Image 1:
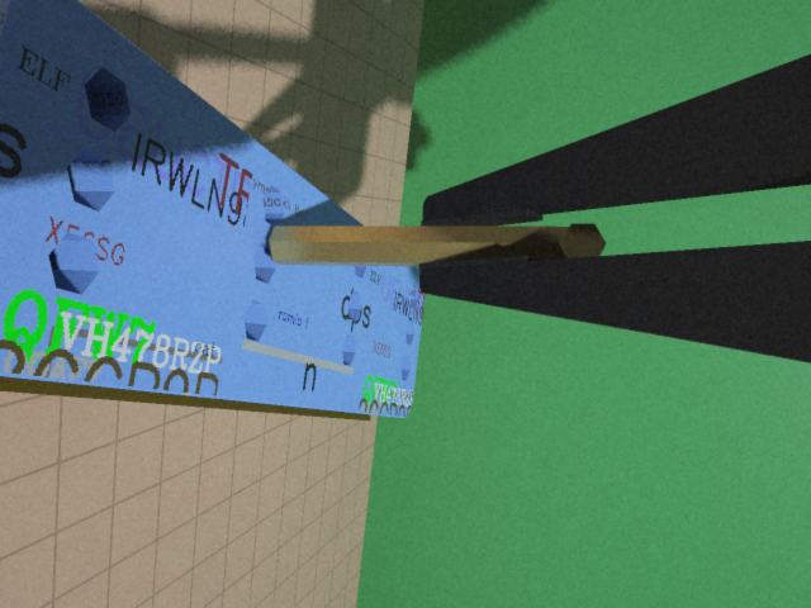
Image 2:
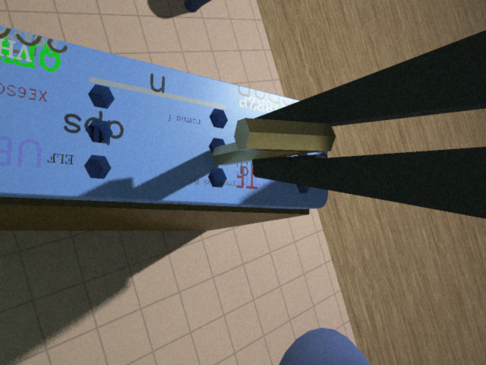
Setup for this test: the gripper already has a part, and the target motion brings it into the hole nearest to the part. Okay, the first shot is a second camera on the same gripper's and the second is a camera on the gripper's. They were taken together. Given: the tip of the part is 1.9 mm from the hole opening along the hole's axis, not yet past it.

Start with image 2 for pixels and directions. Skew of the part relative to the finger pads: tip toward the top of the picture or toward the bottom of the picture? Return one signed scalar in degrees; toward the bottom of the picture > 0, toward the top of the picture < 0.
0
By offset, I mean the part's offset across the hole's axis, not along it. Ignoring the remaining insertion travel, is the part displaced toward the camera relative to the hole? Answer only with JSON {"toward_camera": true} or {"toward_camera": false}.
{"toward_camera": true}
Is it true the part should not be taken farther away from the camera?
No
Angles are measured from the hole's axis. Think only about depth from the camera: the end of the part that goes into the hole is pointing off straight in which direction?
Away from the camera
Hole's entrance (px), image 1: [265, 263]
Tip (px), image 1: [275, 245]
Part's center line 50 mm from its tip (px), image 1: [504, 247]
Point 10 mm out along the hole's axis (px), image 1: [305, 264]
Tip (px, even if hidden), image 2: [219, 156]
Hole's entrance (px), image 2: [218, 147]
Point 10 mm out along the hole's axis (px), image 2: [230, 144]
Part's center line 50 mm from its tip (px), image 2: [283, 143]
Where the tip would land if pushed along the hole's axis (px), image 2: [217, 157]
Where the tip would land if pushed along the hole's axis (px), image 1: [268, 245]
